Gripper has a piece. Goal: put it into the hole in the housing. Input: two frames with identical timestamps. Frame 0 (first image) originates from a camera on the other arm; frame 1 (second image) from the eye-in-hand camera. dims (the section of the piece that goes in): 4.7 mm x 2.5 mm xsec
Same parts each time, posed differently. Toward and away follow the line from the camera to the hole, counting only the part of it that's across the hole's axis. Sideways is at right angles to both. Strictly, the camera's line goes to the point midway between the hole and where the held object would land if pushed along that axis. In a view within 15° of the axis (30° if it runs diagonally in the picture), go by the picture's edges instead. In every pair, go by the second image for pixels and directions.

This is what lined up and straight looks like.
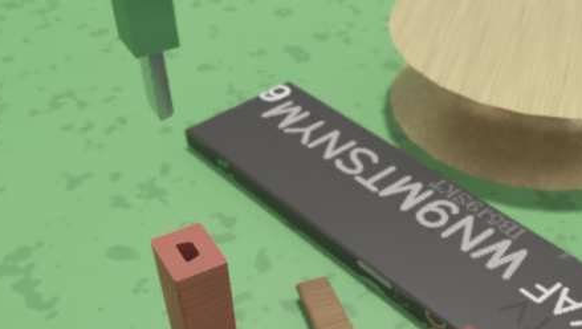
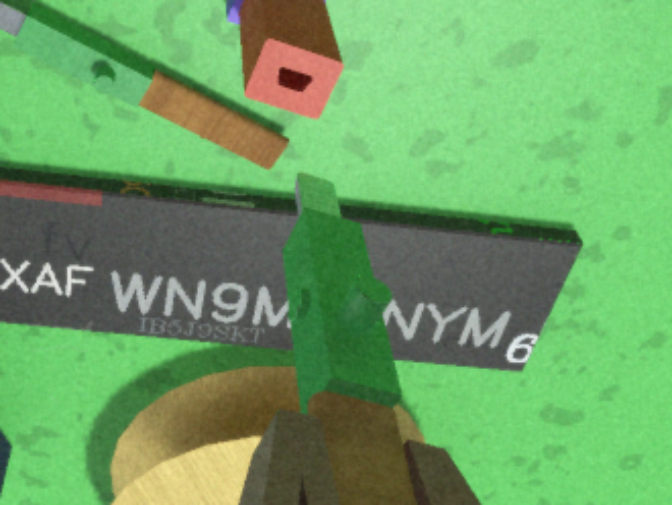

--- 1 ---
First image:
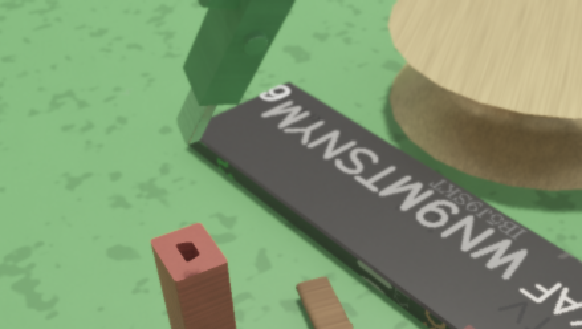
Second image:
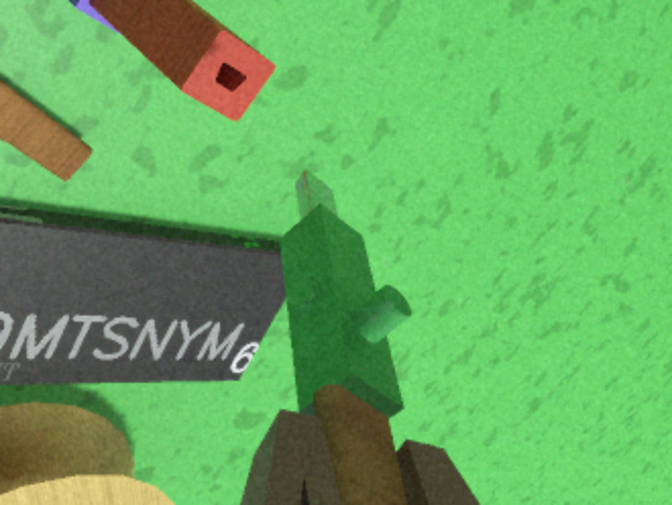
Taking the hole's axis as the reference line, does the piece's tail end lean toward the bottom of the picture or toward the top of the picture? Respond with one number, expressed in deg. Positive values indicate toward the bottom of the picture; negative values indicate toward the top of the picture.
19
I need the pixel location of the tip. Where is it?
(311, 182)
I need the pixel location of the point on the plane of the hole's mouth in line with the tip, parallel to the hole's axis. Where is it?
(216, 97)

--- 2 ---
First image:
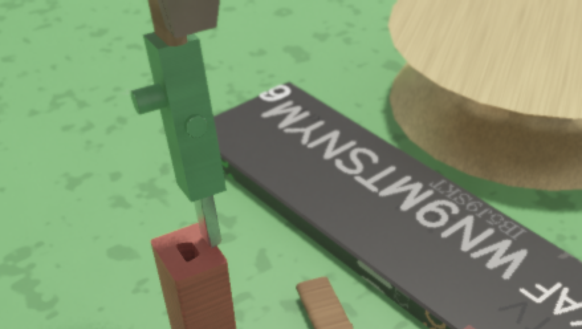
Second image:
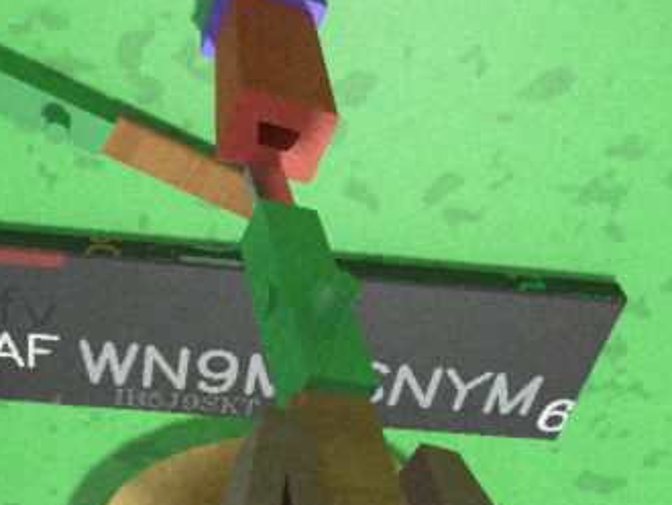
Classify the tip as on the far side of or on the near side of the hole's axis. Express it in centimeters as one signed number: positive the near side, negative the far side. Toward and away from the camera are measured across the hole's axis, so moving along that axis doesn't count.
-0.38
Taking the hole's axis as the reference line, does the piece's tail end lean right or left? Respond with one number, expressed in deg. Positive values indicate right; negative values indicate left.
6
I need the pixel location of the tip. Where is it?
(261, 169)
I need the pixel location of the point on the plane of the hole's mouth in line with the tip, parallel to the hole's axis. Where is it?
(260, 168)
